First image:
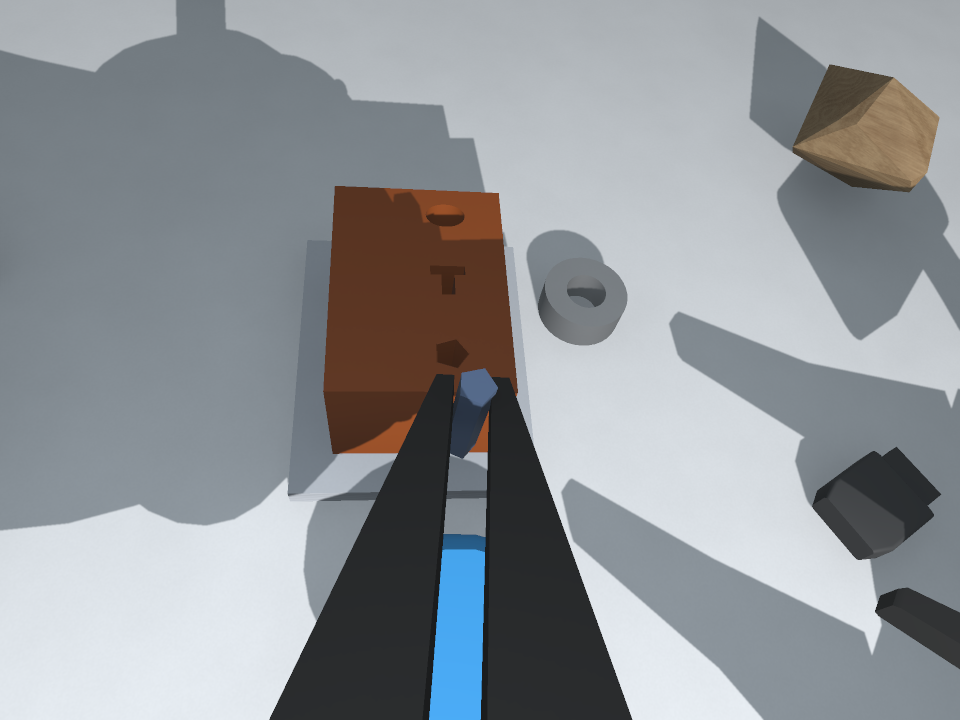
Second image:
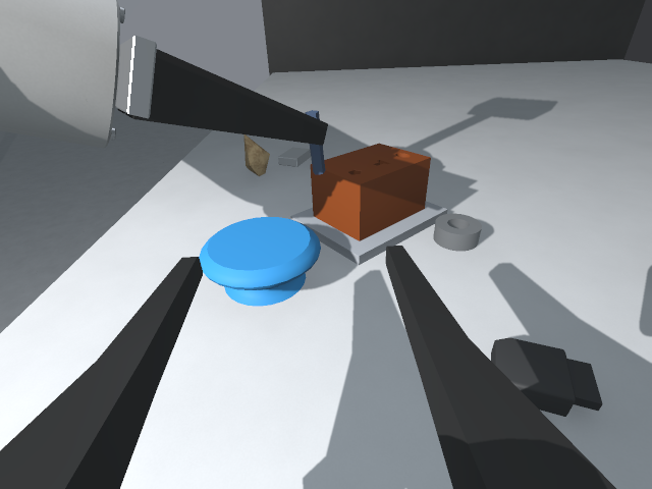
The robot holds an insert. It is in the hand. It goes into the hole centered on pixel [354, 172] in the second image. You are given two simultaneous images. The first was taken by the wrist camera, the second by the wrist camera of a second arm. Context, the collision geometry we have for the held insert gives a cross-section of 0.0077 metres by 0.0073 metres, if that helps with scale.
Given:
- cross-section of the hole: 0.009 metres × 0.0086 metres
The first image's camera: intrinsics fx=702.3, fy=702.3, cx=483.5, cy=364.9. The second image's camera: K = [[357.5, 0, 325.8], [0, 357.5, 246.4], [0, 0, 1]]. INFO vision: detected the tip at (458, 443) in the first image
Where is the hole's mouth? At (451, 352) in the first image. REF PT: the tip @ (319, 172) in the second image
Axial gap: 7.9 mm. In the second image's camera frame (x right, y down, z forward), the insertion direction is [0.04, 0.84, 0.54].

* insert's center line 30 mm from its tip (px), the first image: (474, 396)
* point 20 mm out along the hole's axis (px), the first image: (458, 311)
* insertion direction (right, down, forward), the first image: [-0.13, 0.50, 0.86]
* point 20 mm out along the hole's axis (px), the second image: (355, 142)
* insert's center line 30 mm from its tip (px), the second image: (312, 122)
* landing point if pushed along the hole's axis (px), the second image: (319, 184)
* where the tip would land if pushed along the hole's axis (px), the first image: (455, 455)

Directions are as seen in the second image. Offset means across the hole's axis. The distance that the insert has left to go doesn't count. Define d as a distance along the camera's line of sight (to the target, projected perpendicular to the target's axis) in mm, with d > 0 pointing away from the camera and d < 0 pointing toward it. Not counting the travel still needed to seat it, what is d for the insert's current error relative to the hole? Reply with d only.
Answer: -19

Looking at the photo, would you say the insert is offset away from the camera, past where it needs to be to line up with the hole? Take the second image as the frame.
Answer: No

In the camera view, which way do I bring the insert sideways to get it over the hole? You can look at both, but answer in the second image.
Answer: To the right

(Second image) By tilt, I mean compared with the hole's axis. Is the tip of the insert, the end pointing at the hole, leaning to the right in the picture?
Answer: Yes

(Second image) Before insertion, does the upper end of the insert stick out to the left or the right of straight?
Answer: left

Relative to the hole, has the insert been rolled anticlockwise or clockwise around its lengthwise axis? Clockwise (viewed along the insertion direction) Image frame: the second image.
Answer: clockwise

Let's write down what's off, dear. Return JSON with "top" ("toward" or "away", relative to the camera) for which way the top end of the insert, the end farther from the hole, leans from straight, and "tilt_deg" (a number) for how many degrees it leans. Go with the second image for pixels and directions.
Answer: {"top": "toward", "tilt_deg": 4}

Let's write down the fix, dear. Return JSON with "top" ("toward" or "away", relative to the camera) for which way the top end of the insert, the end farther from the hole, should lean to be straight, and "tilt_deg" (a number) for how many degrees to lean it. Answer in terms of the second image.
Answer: {"top": "away", "tilt_deg": 4}

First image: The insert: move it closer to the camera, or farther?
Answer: Farther

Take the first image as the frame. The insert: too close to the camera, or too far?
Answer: Too close
